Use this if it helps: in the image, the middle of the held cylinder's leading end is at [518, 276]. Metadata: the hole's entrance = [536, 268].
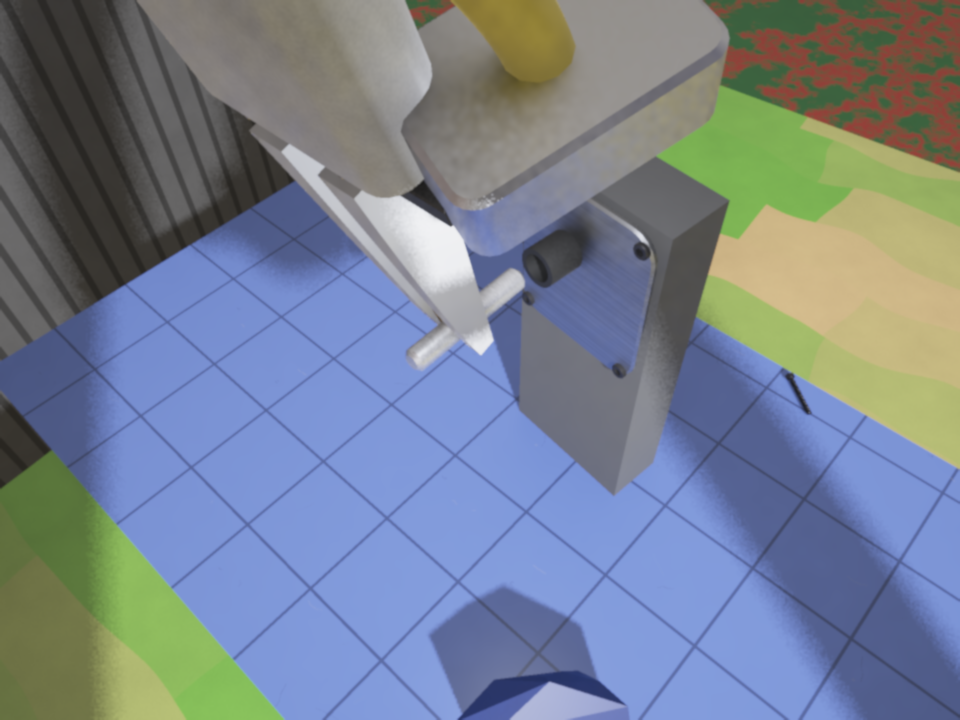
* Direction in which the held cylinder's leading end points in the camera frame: [0.68, -0.58, 0.44]
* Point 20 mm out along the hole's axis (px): [497, 294]
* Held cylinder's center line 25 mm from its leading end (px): [473, 312]
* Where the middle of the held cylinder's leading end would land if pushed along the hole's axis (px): [532, 267]
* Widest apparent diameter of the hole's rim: 32 px
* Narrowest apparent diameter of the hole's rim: 16 px
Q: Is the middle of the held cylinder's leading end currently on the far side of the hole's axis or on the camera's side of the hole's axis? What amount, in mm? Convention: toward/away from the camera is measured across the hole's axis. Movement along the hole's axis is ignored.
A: 2 mm to the far side
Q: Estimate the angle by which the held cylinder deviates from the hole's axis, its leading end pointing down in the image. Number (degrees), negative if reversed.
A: -5
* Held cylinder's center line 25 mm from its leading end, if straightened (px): [467, 308]
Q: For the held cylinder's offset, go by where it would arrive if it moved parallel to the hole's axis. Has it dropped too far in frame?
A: No
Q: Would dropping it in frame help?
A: Yes
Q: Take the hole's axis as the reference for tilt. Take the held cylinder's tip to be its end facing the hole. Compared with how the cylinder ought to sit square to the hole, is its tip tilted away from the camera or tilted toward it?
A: Away from the camera
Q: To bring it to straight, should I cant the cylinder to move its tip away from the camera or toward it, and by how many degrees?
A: Tip toward the camera, 4°
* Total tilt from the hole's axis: 6°
